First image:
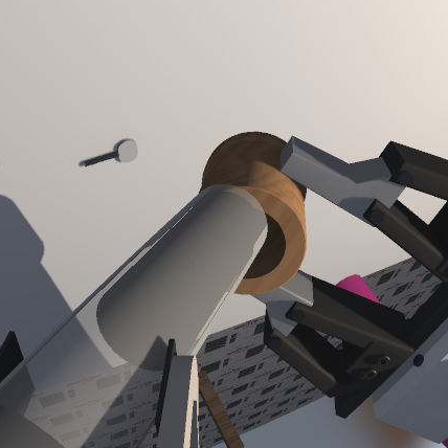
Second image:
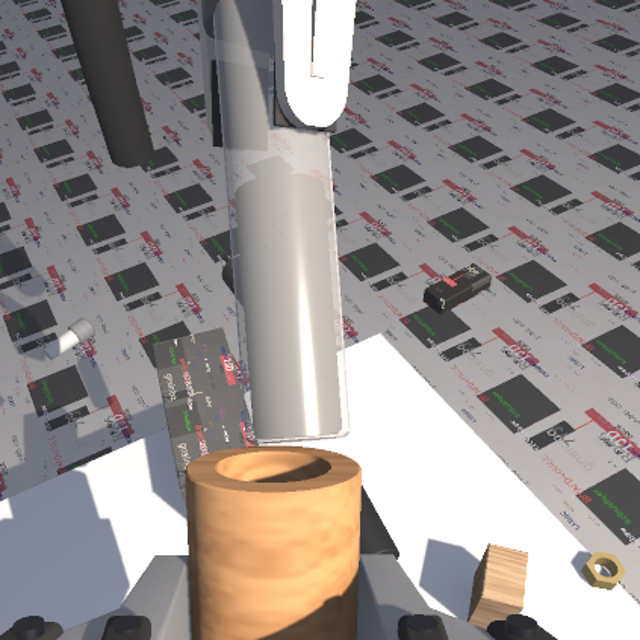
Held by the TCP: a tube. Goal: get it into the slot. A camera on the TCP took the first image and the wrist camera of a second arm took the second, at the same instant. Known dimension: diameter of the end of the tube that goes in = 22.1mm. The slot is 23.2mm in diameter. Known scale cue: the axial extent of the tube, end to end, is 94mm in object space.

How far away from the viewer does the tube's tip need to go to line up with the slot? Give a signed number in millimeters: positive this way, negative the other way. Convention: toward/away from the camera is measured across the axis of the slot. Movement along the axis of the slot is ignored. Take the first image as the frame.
7.7
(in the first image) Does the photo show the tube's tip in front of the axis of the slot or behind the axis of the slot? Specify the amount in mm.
7.7 mm in front
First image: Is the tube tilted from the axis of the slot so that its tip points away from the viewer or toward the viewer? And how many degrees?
0°
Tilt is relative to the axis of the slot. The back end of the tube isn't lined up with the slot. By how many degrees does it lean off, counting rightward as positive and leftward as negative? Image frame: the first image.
-12°
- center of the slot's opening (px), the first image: [244, 244]
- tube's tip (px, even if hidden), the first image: [228, 221]
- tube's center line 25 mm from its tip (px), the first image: [193, 264]
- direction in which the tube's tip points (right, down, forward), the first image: [0.28, -0.39, 0.88]
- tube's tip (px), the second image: [298, 440]
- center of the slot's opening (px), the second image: [273, 465]
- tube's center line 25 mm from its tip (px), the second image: [289, 321]
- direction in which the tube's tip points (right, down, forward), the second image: [0.08, 1.00, 0.03]
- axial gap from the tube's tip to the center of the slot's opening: 3.4 mm
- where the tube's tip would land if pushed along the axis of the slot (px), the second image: [298, 455]
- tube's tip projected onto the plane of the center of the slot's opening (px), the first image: [229, 216]
